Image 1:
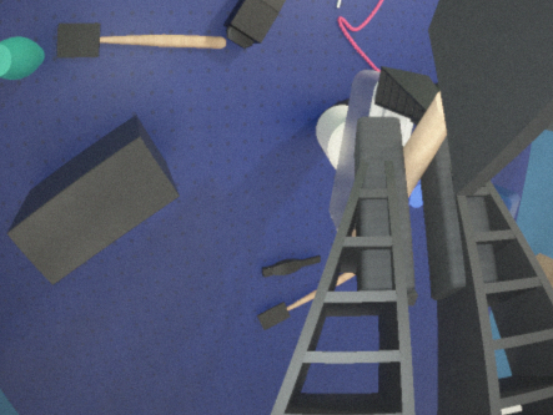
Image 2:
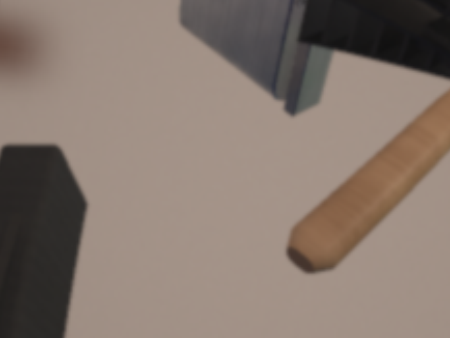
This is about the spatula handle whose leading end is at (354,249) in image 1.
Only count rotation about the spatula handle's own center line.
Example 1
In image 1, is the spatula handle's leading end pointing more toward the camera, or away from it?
away
